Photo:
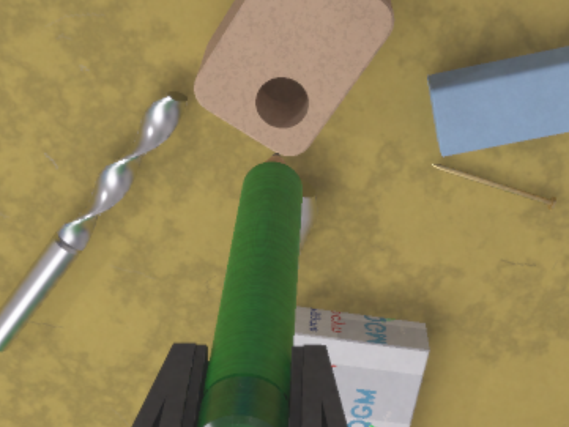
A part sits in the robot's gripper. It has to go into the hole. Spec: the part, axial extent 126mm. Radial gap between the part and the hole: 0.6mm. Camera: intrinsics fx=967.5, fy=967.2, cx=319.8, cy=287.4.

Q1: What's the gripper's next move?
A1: It's lined up and straight, so slide it straight in.
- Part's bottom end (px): [276, 155]
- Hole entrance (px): [282, 103]
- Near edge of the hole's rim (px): [284, 77]
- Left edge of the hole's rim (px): [255, 100]
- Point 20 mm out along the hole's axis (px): [279, 126]
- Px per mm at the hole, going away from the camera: 3.0
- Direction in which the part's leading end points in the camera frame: [0.01, -0.51, 0.86]
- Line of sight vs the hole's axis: 20°
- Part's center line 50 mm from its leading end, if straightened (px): [268, 240]
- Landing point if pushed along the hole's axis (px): [281, 102]
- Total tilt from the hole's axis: 1°
